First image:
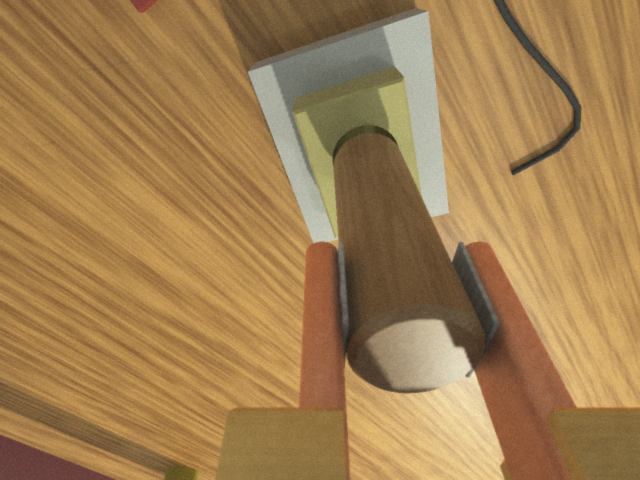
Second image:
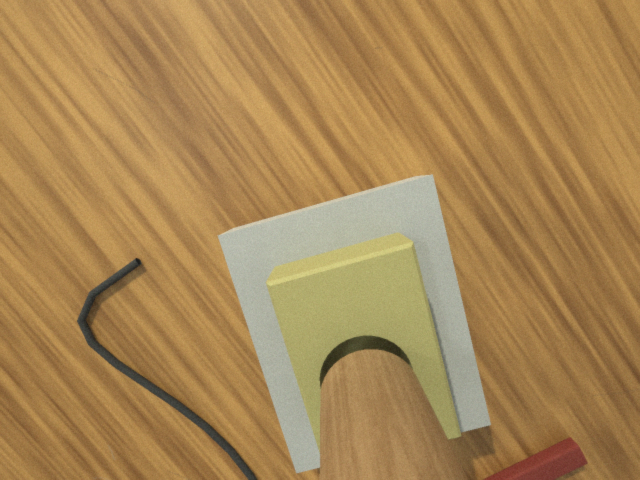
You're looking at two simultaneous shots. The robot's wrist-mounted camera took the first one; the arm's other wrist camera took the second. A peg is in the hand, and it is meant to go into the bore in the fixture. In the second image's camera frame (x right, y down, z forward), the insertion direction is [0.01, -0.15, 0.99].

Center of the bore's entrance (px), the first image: [365, 158]
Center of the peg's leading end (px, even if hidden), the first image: [367, 165]
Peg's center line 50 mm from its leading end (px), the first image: [384, 230]
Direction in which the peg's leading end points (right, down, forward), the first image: [0.00, -0.59, 0.81]
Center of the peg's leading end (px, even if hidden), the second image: [369, 392]
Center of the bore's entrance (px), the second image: [366, 380]
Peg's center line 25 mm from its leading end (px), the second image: [383, 453]
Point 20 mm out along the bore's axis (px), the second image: [375, 420]
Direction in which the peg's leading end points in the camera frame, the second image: [0.01, -0.15, 0.99]
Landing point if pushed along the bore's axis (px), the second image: [366, 380]
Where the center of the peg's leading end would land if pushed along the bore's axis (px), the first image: [365, 158]

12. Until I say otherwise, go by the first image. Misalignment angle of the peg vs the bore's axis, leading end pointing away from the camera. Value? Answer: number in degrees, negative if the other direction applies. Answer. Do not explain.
0
